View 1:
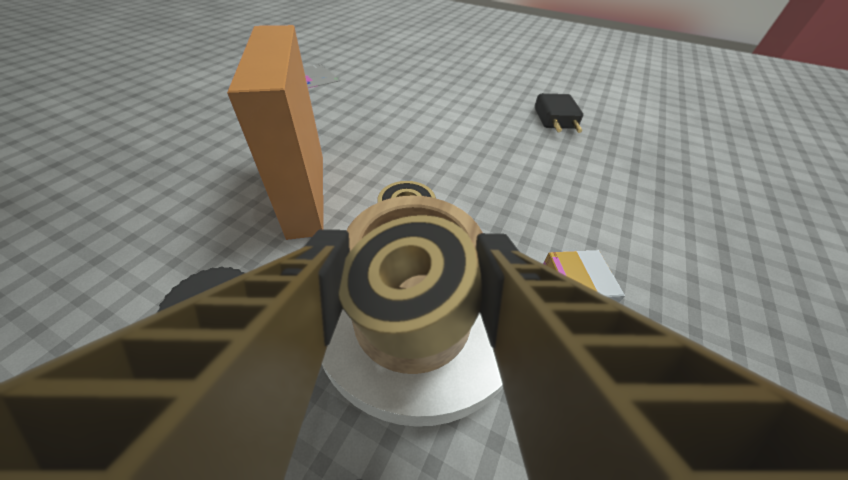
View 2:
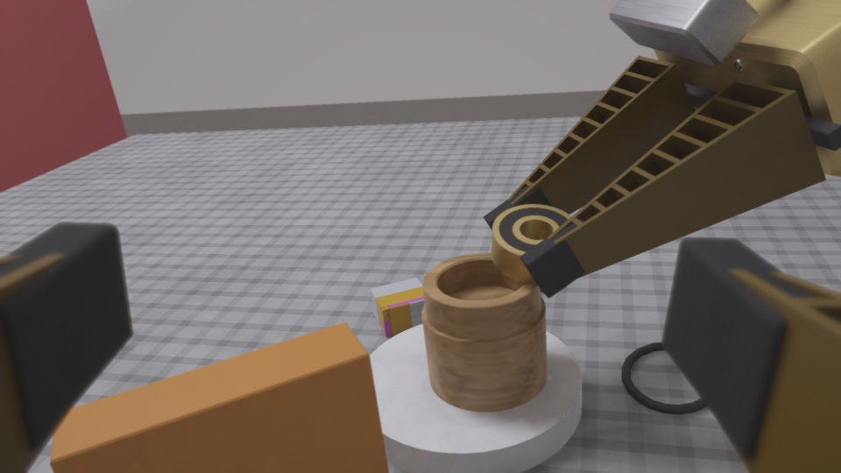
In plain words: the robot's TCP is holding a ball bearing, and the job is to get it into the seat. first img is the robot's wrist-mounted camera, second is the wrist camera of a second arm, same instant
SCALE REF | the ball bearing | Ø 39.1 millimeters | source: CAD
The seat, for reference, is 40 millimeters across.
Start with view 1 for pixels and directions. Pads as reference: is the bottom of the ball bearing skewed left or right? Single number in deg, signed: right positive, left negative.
15.5
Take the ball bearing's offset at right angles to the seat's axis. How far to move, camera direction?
26 mm away from the camera.
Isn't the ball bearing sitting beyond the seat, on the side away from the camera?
No
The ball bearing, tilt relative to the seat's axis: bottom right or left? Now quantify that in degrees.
Right, 15.5 degrees
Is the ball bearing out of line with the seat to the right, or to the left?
right
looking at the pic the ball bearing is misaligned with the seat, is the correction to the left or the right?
to the left
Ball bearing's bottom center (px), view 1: (418, 295)
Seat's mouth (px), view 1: (415, 242)
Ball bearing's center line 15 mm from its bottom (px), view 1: (405, 266)
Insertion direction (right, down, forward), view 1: [-0.04, 0.67, 0.74]
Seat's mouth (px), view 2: (480, 277)
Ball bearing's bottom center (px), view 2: (534, 255)
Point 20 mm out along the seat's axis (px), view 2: (477, 237)
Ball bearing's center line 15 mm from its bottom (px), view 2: (536, 229)
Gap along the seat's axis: 5 mm
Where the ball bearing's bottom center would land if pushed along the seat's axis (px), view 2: (534, 265)
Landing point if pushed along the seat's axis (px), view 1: (417, 304)
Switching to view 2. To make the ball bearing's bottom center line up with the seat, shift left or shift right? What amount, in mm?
Left, 25 mm
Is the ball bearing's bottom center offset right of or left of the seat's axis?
Right
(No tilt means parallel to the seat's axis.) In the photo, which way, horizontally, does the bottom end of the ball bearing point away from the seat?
Left
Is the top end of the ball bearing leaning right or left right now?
Right
